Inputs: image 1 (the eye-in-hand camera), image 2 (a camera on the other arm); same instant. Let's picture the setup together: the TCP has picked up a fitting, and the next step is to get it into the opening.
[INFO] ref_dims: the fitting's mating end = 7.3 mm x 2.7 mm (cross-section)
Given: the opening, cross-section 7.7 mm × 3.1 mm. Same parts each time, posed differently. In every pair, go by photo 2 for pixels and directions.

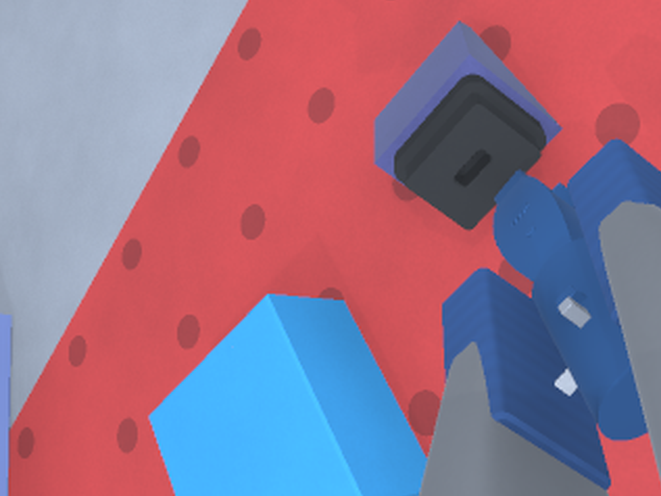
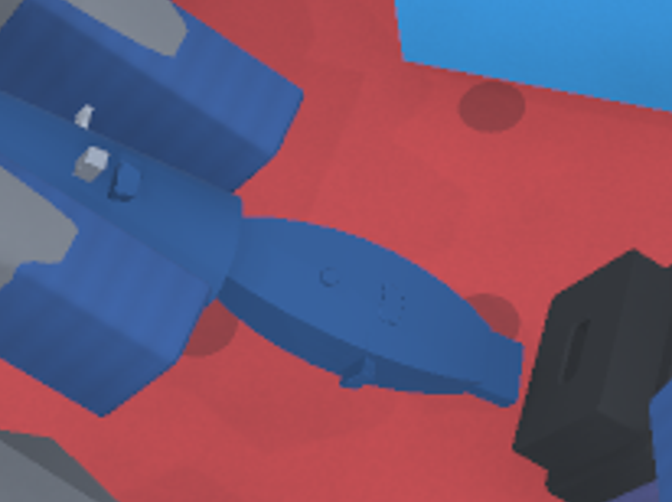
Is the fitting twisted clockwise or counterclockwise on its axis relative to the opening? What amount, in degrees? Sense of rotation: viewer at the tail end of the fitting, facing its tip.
0°

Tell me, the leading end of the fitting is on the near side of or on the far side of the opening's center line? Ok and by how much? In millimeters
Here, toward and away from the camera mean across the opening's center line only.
far side, 4.3 mm

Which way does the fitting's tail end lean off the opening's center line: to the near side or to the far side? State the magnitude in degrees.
near side, 5°
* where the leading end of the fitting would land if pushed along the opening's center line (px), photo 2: [533, 387]

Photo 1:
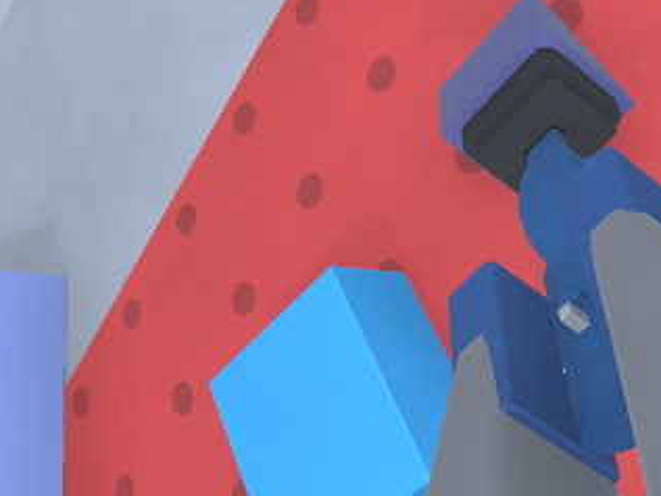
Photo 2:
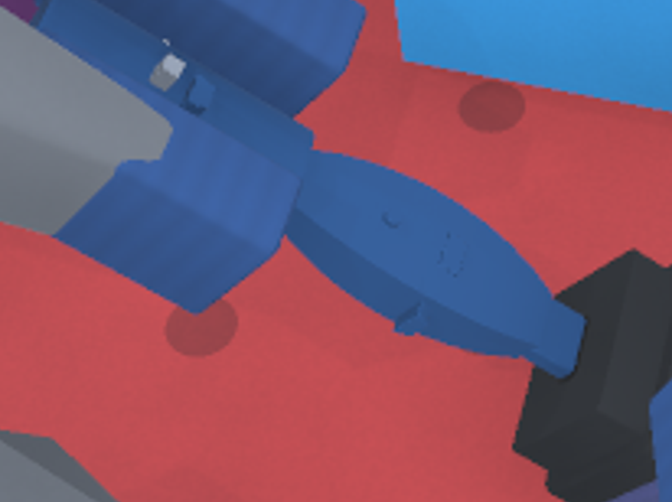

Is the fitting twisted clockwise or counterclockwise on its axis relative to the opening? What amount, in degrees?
0°

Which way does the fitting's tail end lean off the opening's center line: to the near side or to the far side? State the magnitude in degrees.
0°
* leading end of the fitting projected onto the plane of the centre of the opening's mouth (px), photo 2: [574, 348]

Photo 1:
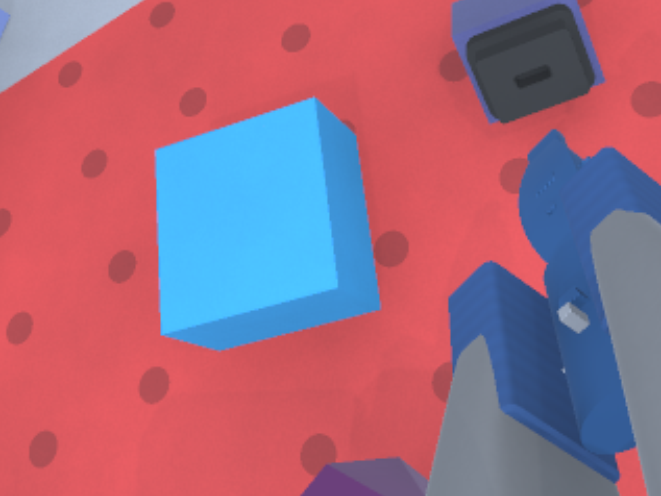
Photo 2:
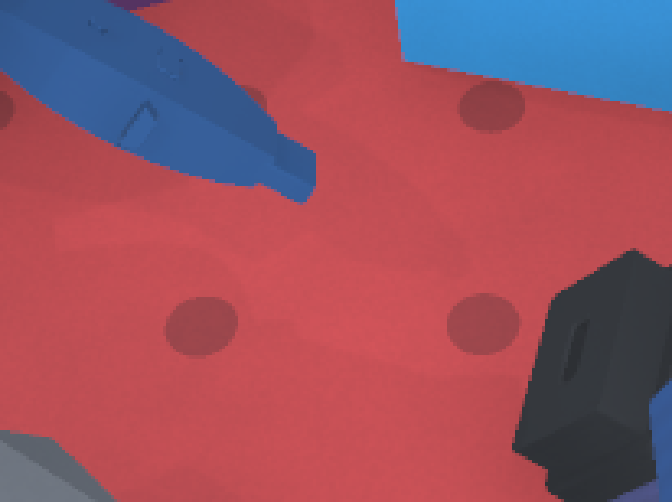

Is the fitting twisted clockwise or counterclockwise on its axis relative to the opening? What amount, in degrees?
counterclockwise, 27°

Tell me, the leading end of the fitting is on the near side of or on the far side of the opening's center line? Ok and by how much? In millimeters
near side, 1.9 mm

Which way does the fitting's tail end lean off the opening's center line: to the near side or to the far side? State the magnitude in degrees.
near side, 2°
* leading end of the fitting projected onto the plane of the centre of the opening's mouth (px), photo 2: [586, 343]

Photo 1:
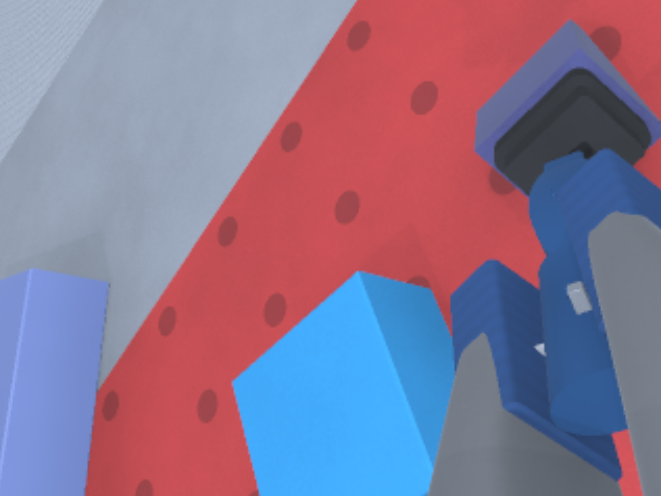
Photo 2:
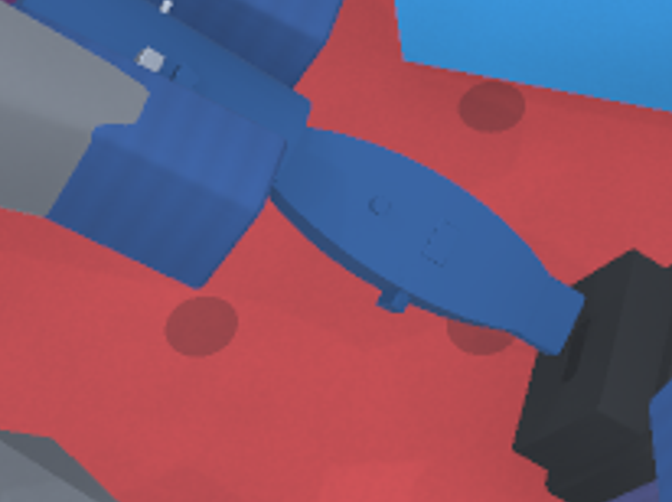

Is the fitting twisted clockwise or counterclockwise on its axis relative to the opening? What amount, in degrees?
clockwise, 24°

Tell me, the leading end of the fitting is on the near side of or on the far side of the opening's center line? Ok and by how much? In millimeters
near side, 1.1 mm

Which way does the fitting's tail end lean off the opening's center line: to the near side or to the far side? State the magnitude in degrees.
0°
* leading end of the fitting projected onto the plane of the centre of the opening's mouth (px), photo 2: [585, 337]

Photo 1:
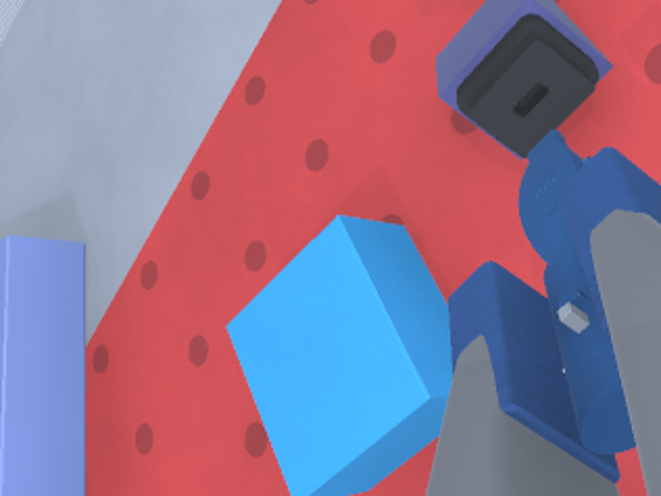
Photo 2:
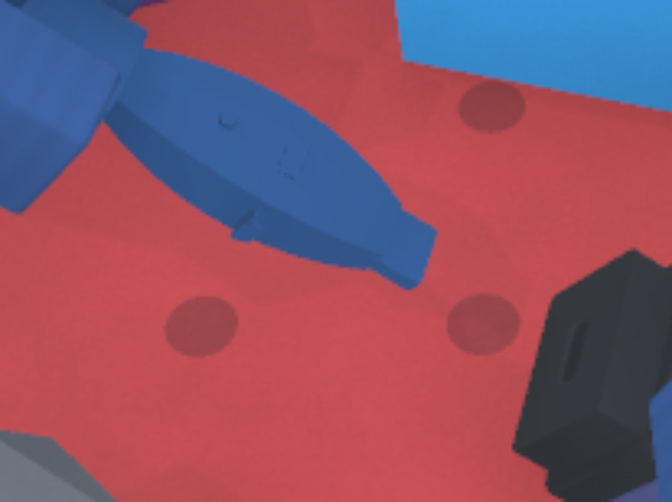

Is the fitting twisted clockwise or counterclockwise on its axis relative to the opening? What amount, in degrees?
0°

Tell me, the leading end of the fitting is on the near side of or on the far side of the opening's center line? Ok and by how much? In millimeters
0.0 mm

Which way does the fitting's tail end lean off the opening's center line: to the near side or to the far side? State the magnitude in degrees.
0°
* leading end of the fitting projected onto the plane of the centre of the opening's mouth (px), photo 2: [573, 349]
